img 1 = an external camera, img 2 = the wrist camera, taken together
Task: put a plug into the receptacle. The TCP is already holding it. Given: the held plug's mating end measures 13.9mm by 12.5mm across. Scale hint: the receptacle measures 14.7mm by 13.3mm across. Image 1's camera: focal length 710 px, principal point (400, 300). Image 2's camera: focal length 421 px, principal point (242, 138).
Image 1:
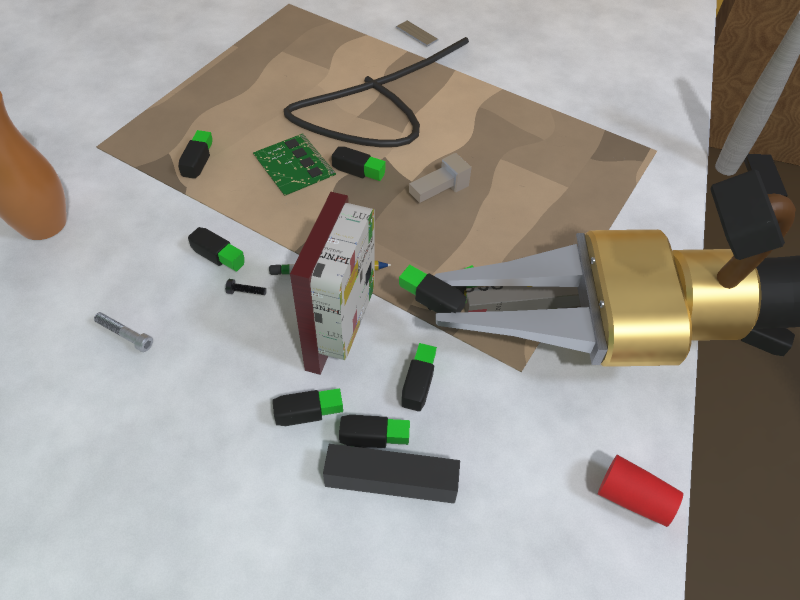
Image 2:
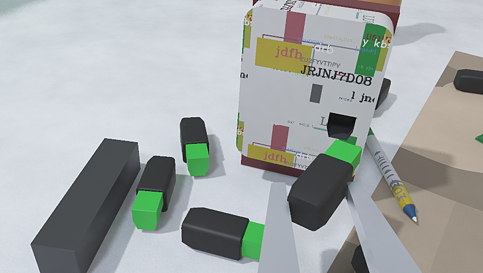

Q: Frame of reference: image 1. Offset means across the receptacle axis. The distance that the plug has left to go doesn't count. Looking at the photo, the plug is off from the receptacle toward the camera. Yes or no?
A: No
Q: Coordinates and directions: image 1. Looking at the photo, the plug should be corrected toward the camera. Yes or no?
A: Yes
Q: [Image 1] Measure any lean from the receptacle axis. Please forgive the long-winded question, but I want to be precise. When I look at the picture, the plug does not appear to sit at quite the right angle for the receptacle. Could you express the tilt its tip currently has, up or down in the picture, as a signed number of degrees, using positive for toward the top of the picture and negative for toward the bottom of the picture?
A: +15°
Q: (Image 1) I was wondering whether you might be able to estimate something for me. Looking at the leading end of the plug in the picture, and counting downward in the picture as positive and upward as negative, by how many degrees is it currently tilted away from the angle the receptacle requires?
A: -15°
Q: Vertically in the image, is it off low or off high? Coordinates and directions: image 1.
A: High
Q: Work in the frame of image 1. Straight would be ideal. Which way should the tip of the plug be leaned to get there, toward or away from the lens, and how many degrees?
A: Toward the lens, 9°
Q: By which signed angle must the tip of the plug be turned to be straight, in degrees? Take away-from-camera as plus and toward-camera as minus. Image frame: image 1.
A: -9°
